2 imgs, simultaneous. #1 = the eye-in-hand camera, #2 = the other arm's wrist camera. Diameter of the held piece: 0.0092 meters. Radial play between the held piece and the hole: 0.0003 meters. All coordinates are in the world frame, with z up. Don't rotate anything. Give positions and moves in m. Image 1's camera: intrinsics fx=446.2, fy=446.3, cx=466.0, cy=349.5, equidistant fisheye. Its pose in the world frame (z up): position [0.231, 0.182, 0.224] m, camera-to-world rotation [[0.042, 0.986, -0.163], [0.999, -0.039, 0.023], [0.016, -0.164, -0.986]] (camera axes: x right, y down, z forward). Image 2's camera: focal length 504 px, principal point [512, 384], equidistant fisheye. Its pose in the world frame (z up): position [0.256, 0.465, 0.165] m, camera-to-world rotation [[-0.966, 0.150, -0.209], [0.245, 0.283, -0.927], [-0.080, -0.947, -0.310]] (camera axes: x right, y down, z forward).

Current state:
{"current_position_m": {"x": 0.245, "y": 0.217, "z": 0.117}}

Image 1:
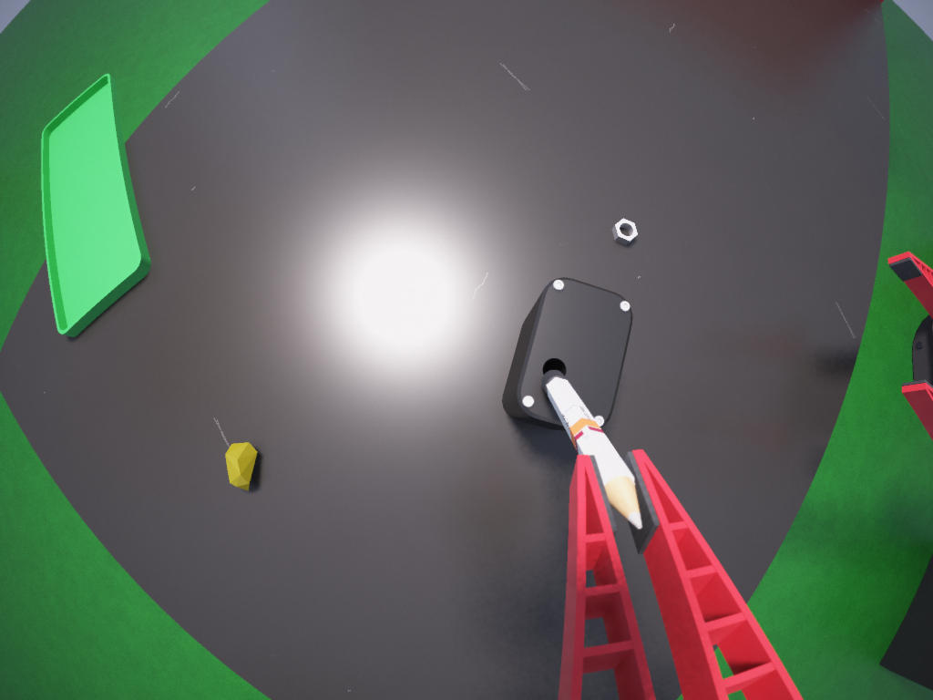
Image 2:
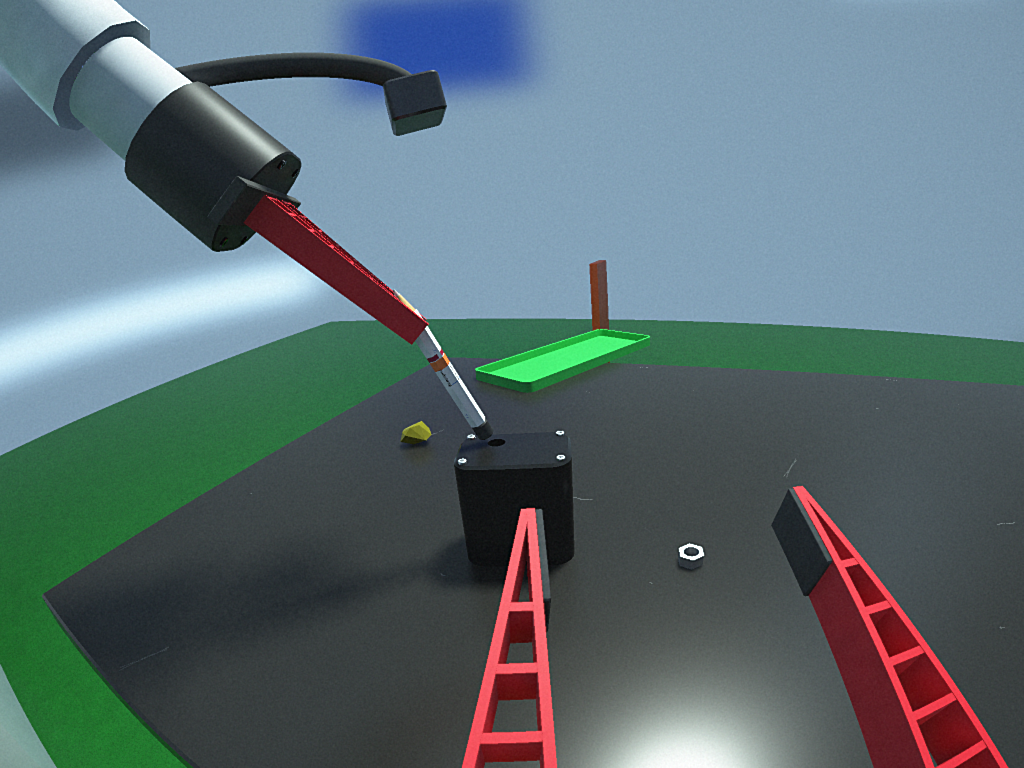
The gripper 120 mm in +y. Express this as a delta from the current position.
{"x": 0.000, "y": 0.120, "z": 0.000}
